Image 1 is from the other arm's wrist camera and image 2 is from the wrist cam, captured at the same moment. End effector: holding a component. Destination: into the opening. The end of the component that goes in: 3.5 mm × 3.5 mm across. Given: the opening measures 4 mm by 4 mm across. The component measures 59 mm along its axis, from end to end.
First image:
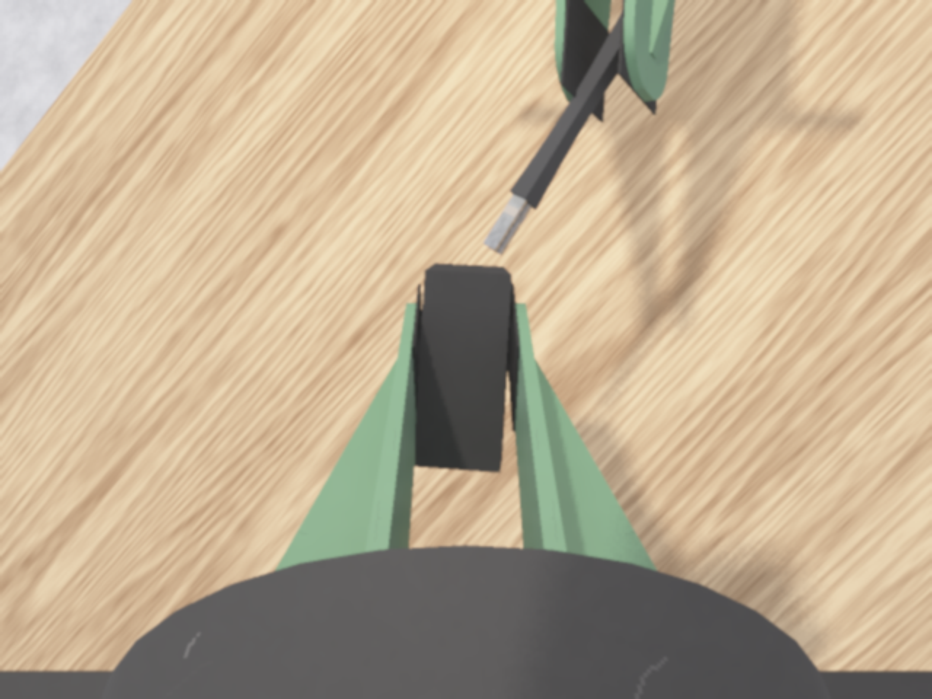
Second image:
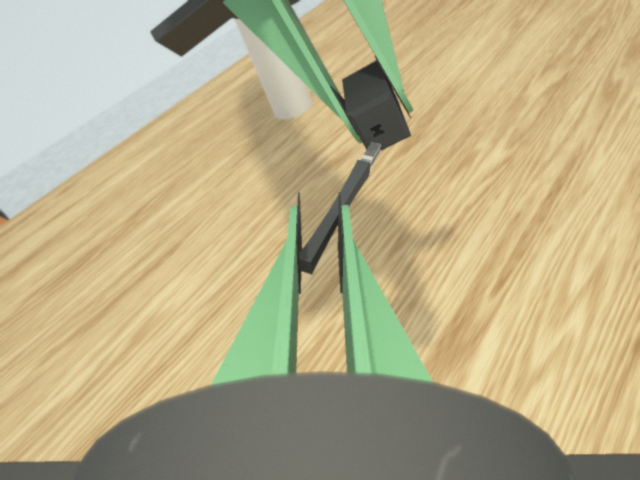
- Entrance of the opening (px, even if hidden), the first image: (479, 270)
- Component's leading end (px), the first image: (492, 249)
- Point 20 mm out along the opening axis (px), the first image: (484, 176)
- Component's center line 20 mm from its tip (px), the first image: (542, 169)
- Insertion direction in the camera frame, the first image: [-0.06, 1.00, -0.02]
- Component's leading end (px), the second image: (376, 146)
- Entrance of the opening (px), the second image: (377, 130)
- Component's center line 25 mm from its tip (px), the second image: (349, 191)
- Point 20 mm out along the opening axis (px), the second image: (383, 155)
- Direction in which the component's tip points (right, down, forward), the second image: [0.42, -0.70, 0.58]
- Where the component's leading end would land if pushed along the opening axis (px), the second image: (374, 140)
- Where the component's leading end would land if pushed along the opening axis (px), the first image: (491, 273)
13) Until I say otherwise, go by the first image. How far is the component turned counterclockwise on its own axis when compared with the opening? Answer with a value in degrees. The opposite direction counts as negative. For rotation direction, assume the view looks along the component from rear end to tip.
-29
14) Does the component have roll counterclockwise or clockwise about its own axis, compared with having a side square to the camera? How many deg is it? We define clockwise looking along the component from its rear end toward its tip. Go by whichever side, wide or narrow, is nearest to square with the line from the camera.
Unclear from this view: probably between 56 deg clockwise and 15 deg clockwise. A closer look or another angle would help.
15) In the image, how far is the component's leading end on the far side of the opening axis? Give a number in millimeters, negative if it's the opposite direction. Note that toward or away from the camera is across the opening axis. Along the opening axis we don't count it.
2.9
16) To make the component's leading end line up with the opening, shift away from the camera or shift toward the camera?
Toward
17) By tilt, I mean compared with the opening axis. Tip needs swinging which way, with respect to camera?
Toward the camera.
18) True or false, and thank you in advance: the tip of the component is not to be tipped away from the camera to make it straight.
True
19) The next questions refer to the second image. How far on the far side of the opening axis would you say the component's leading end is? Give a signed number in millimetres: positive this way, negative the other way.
3.4
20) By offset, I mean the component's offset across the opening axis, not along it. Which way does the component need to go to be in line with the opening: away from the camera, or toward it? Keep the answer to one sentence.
It needs to go toward the camera.
